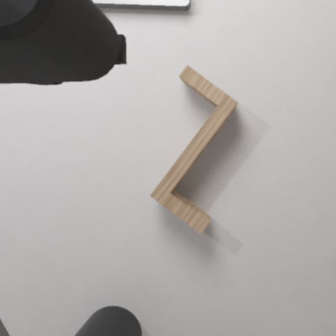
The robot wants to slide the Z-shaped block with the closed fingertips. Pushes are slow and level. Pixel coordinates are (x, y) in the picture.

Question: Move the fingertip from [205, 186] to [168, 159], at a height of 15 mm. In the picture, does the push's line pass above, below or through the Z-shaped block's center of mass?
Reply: Below it

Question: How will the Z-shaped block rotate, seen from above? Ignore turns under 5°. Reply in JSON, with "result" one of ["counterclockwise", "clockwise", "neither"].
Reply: {"result": "clockwise"}
